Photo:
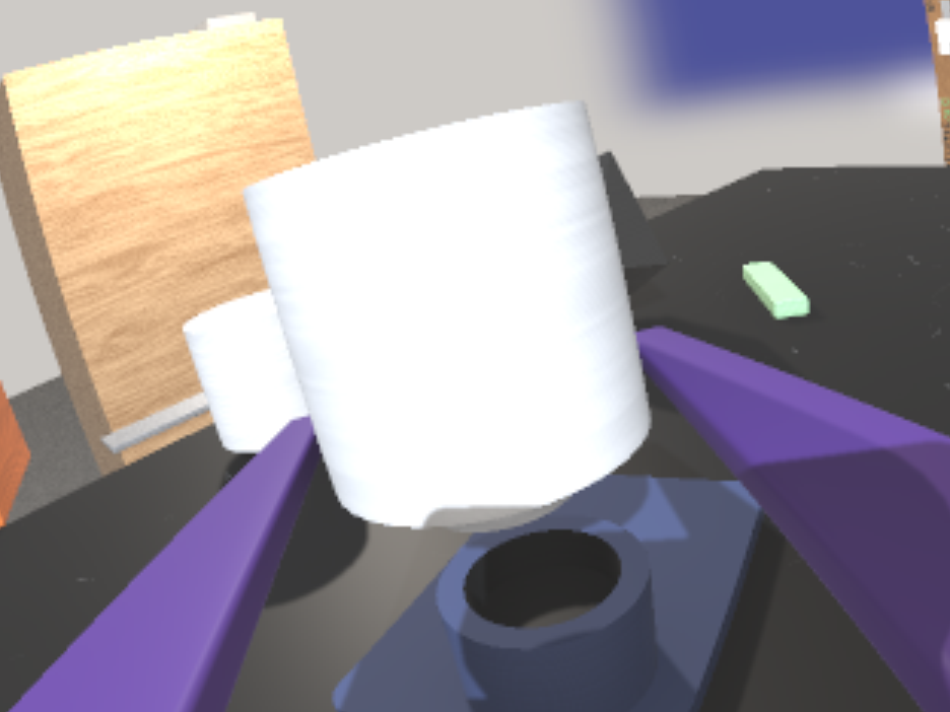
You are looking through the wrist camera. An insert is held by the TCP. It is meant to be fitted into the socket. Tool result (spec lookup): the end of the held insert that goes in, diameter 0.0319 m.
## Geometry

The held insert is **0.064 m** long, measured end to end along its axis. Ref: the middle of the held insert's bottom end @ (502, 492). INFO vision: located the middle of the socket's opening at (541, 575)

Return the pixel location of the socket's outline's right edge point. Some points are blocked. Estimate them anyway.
(619, 557)
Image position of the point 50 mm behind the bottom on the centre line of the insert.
(434, 226)
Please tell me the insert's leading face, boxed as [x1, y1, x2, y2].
[429, 457, 578, 532]
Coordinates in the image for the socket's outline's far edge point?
(531, 532)
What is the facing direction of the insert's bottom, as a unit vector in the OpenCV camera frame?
[0.25, 0.94, 0.25]
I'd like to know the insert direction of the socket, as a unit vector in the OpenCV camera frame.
[0.22, 0.92, 0.32]
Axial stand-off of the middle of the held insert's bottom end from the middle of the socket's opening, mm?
21 mm
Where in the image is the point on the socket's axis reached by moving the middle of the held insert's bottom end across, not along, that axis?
(523, 485)
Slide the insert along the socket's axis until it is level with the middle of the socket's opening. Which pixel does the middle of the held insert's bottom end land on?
(522, 581)
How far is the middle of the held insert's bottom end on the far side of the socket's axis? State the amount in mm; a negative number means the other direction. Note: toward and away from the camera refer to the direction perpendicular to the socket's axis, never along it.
-1
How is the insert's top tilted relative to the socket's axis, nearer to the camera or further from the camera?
Further
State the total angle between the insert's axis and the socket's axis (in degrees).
4°
